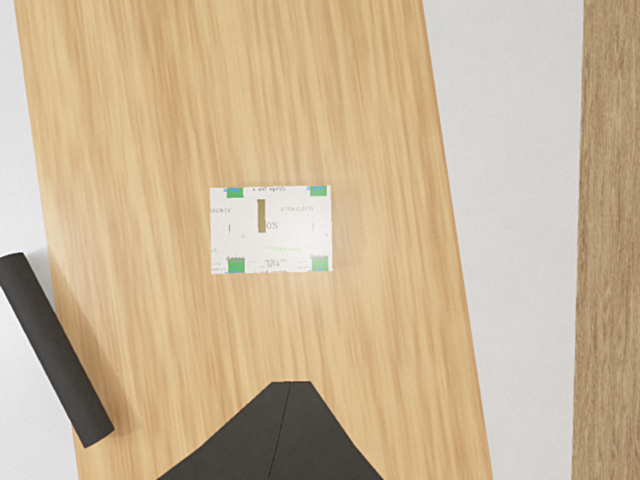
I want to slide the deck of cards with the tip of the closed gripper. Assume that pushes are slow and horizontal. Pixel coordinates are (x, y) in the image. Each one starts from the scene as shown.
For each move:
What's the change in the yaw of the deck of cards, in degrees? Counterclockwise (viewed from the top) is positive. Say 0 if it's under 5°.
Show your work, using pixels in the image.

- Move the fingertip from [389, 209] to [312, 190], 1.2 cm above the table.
Center of mass: [272, 230]
Looking along the push, its line passes 3.5 cm right of the center of mass.
Pushing on the right turns it counterclockwise.
Answer: 14

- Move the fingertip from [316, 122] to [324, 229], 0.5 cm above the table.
Center of mass: [272, 230]
Looking along the push, its line passes 3.8 cm left of the center of mass.
Pushing on the left turns it clockwise.
Answer: -33

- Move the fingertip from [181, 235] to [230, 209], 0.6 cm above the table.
Center of mass: [272, 230]
Looking along the push, its line passes 2.9 cm left of the center of mass.
Pushing on the left turns it clockwise.
Answer: -12
